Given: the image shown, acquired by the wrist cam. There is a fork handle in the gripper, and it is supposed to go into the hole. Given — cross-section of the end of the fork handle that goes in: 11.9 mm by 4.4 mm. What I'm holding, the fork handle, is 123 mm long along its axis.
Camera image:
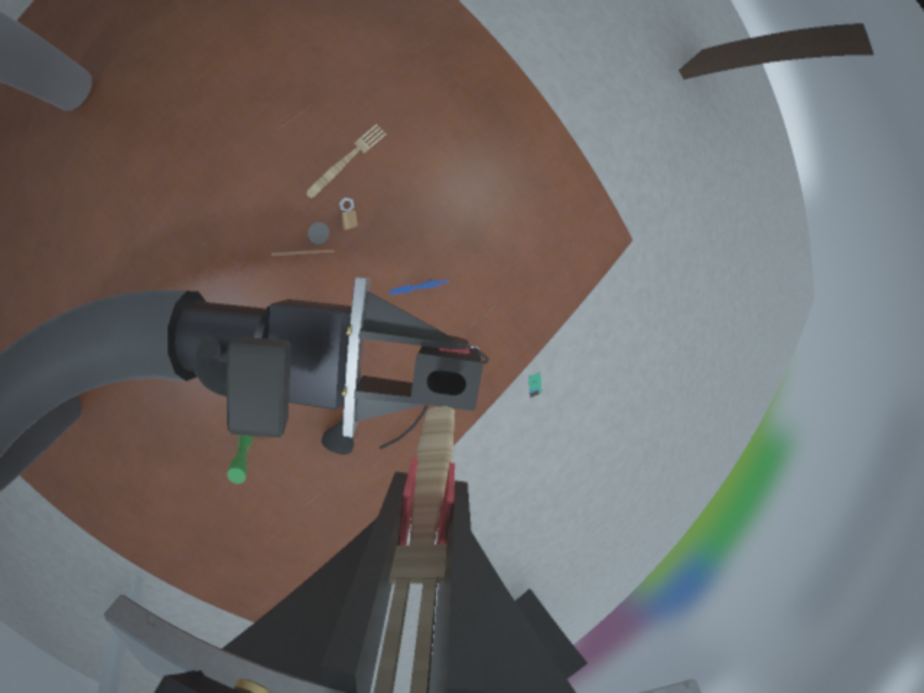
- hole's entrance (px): (446, 383)
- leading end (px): (440, 409)
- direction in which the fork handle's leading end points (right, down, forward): [0.03, -0.21, 0.98]
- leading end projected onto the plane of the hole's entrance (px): (443, 390)
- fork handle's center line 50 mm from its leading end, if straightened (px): (431, 469)

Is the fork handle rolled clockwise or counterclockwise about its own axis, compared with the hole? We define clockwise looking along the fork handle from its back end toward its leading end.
counterclockwise

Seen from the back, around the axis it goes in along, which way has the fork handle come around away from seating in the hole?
Counterclockwise

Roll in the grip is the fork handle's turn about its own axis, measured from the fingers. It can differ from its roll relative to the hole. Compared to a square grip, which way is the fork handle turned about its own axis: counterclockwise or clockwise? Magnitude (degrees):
counterclockwise, 14°

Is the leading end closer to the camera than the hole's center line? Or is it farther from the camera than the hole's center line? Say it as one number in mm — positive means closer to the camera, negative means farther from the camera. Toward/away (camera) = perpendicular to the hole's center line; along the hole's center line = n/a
-4.2

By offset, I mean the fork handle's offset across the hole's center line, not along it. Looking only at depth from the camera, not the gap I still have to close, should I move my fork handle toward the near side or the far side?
Toward the near side.

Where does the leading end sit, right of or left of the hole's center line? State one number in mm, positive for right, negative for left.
-0.8

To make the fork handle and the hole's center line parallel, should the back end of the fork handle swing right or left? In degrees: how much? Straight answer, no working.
0°
